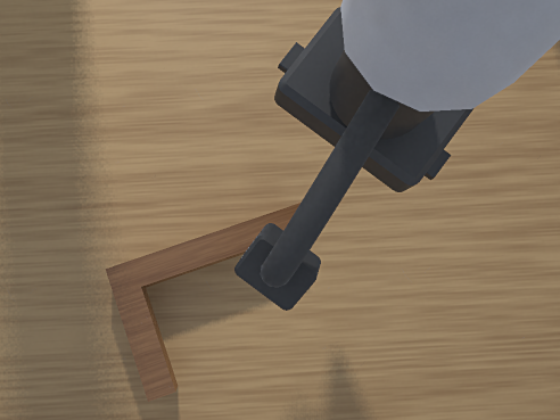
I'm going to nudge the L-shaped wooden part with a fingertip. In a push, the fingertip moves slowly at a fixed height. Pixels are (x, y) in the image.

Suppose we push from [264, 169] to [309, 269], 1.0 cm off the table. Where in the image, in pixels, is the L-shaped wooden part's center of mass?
[187, 281]

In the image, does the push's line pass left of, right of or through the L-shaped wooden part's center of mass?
Right of it

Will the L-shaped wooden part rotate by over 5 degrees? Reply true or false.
true
